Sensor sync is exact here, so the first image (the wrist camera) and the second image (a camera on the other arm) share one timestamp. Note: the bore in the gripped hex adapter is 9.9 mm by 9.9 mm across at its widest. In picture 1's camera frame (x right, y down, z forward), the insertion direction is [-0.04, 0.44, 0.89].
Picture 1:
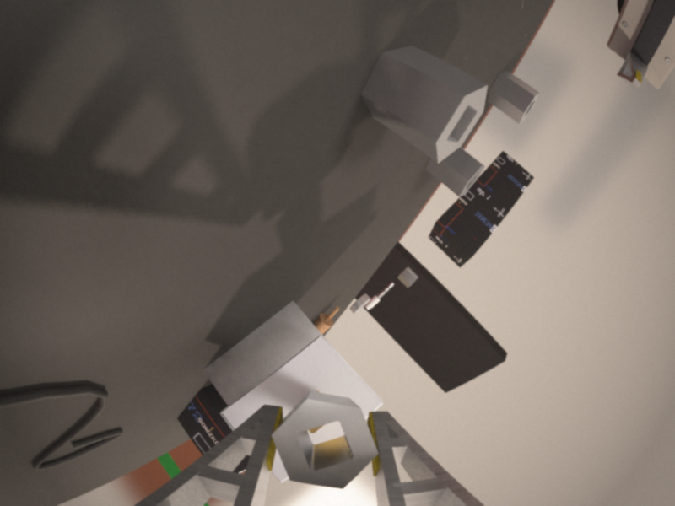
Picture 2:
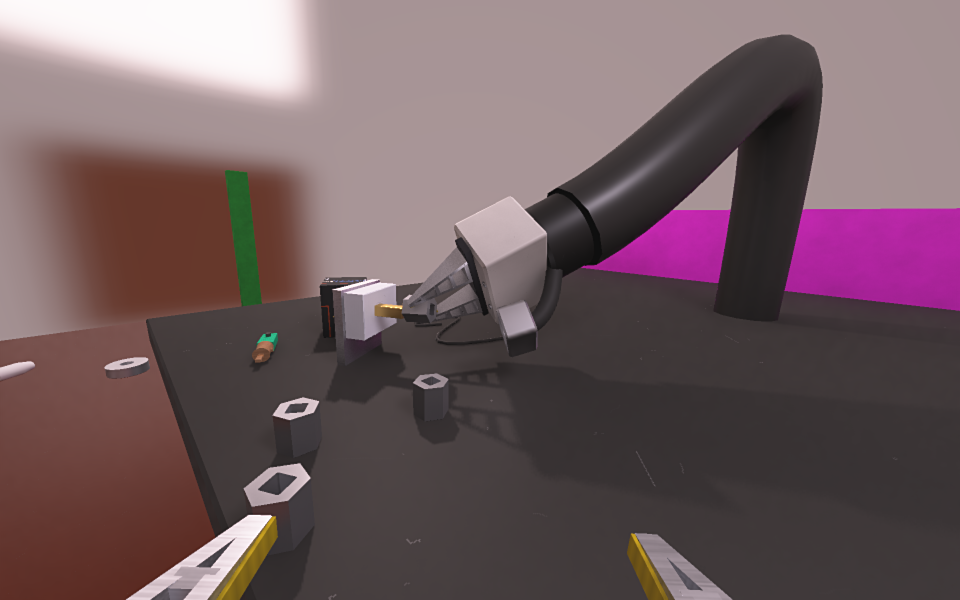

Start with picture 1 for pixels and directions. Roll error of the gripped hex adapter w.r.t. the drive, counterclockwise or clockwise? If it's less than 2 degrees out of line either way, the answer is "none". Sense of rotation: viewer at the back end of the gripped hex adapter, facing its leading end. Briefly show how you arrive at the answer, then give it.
Across its leading end, its midline runs from (290, 435) to (356, 415)
Matched to the drive, that would run from (297, 445) to (349, 404)
So it's rolled about 22° clockwise
Answer: clockwise
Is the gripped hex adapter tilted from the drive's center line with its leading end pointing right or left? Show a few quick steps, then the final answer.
Leading end at (323, 425)
20 mm back along its center line: (325, 443)
If it were straight, that would be at (322, 441)
The difference has a component of 2.8 px right
At about 4.5 px/mm, that's 2.8 / 4.5 = 0.6 mm
Its back end leans asin(0.6 / 20) = 2° that way, so its leading end points left
Answer: left
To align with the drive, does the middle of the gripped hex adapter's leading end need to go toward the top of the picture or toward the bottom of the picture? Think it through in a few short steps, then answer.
Leading end at (323, 425), drive at (313, 414)
Gap along the axis ≈ 3.7 mm
Pushed straight on, it lands at (323, 423)
Its miss has a component of 9.3 px toward the bottom of the picture
Scale that way ≈ 3.02 px/mm
Offset = 9.3 / 3.02 = 3.1 mm
Answer: up
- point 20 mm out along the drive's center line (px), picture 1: (309, 425)
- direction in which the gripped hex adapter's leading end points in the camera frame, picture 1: [-0.07, 0.42, 0.91]
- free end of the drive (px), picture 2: (404, 312)
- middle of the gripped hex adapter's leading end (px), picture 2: (407, 308)
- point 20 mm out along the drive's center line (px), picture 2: (425, 314)
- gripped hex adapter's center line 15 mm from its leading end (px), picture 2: (423, 309)
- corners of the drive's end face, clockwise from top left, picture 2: (401, 308), (406, 305), (406, 316), (401, 319)
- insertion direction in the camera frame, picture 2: [-0.96, -0.09, 0.27]
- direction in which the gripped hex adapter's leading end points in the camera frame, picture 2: [-0.96, -0.04, 0.28]
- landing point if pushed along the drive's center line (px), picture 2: (403, 307)
